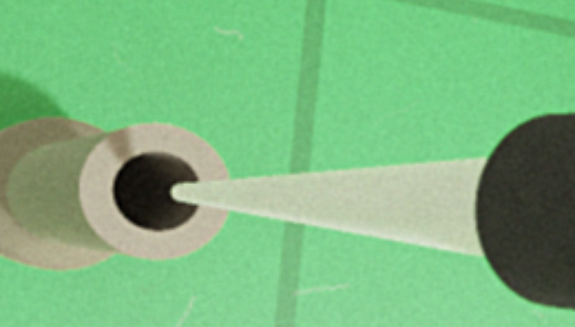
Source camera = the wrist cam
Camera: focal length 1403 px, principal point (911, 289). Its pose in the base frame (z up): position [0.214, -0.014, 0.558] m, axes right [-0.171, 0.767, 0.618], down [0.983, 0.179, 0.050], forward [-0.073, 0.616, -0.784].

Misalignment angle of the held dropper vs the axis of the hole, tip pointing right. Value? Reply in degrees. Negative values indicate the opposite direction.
-10
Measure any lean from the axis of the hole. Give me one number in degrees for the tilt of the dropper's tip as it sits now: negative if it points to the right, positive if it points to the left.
+10°
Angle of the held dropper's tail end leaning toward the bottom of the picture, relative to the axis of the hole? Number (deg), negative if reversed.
1
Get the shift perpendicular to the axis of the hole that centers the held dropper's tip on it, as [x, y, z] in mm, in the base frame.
[-0.1, -0.1, 0.0]
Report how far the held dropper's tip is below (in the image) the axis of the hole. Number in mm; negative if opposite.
0.1
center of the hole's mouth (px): (157, 191)
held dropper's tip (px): (180, 192)
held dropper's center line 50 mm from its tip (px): (516, 208)
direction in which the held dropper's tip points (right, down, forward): [-0.75, -0.07, 0.66]
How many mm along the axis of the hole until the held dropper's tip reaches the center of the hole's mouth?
Unclear when looking along the axis: roughly 0 to 13 mm. A side view would help.
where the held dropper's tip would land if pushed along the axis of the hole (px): (159, 192)
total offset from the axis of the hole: 0.2 mm
